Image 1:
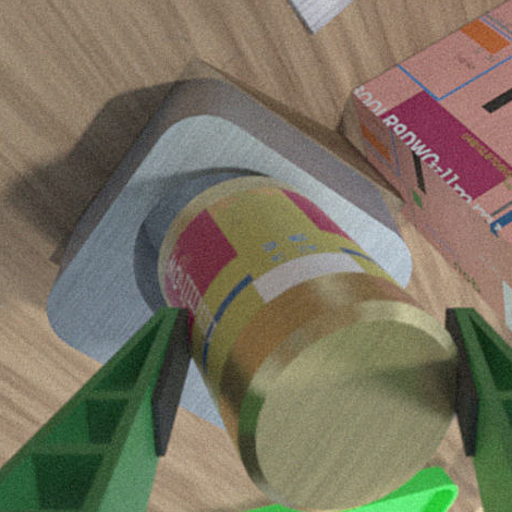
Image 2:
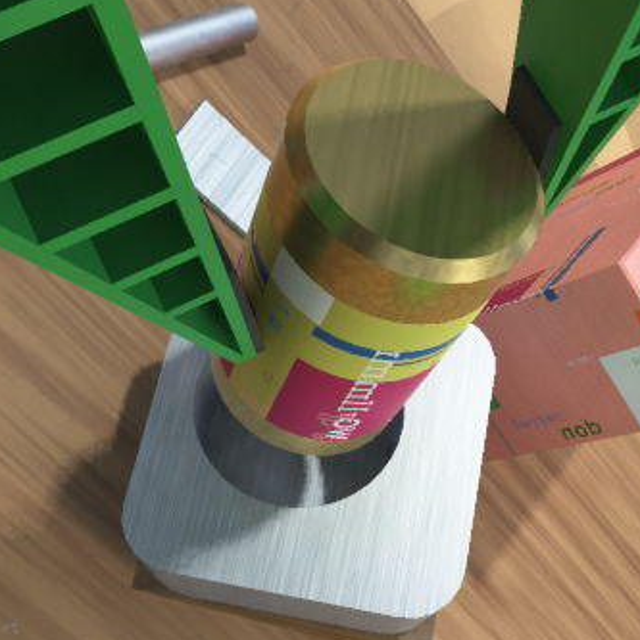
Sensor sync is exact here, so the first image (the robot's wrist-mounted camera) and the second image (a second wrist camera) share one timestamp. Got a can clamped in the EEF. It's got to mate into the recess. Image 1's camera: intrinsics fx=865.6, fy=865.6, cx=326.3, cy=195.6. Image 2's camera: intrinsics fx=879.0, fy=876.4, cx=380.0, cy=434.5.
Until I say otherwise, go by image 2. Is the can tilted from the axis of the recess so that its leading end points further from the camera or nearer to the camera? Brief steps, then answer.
Leading end at x=306, y=370
50 mm back along its center line: x=403, y=195
If it were straight, that would be at x=317, y=223
The difference has a component of 42.5 px further from the camera
At about 6.7 px/mm, that's 42.5 / 6.7 = 6.3 mm
Its tail end leans asin(6.3 / 50) = 7° that way, so its leading end points nearer to the camera
So: nearer

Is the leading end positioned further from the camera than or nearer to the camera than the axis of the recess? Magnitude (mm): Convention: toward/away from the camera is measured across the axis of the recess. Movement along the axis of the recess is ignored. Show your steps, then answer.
Image 2: leading end at x=306, y=370, recess at x=300, y=405
Image 1: leading end at x=243, y=256, recess at x=229, y=261
Let g be the gap along the axis, d the offset away from image 2's camera, and s the offset to the right in image 2
s ≈ 0.7 mm
In image 2 it looks 6.3 mm out along the axis: 0.34 g + 0.94 d - 0.01 s = 6.3
In image 1 it looks -1.0 mm out along the axis: 0.43 g - 0.79 d + 0.44 s = -1.0
Solving: g = 5.6 mm, d = 4.7 mm
So: 4.7 mm further

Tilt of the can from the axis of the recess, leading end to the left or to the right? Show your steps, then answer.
Leading end at x=306, y=370
50 mm back along its center line: x=403, y=195
If it were straight, that would be at x=317, y=223
The difference has a component of 85.3 px to the right
At about 7.72 px/mm, that's 85.3 / 7.72 = 11.0 mm
Its tail end leans asin(11.0 / 50) = 13° that way, so its leading end points to the left
So: left
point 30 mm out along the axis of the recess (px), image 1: x=231, y=335
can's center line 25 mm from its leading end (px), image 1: x=284, y=312
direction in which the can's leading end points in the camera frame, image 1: [-0.37, -0.34, 0.87]
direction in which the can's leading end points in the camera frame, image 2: [-0.33, 0.40, 0.86]
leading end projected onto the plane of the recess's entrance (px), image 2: x=305, y=381
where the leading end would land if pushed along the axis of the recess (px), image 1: x=242, y=244
